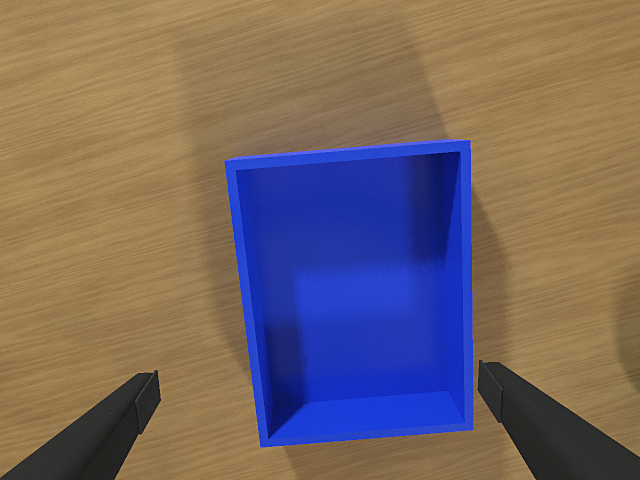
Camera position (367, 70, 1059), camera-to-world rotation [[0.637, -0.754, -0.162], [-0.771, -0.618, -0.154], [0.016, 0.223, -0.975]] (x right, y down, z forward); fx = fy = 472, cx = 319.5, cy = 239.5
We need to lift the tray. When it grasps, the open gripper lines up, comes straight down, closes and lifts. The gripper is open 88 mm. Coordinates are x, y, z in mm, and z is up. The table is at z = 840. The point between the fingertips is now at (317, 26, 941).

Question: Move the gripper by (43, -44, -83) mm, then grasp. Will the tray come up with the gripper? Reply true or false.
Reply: true
